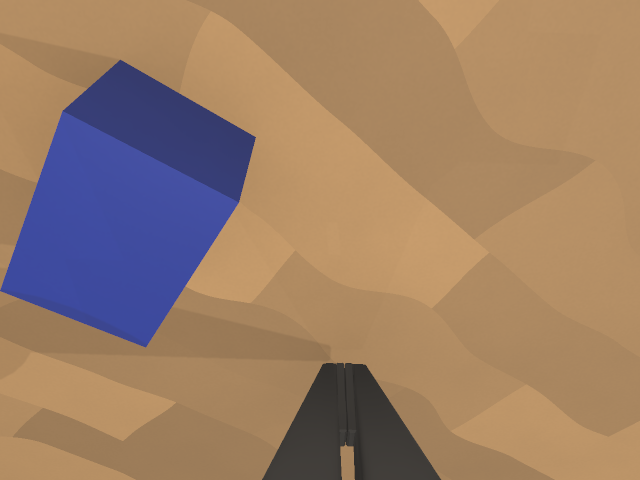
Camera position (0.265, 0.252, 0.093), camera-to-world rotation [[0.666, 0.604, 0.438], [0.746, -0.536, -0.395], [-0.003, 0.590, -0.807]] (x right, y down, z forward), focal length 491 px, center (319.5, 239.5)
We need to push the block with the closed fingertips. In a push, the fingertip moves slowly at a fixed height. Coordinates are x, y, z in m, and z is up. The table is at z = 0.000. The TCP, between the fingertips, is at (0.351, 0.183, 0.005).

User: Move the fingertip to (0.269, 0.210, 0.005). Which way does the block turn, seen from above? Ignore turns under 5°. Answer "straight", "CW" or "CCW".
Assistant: CCW

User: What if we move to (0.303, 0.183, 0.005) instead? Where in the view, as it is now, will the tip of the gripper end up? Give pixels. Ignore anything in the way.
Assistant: (212, 271)

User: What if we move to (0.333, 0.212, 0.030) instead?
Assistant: (399, 370)
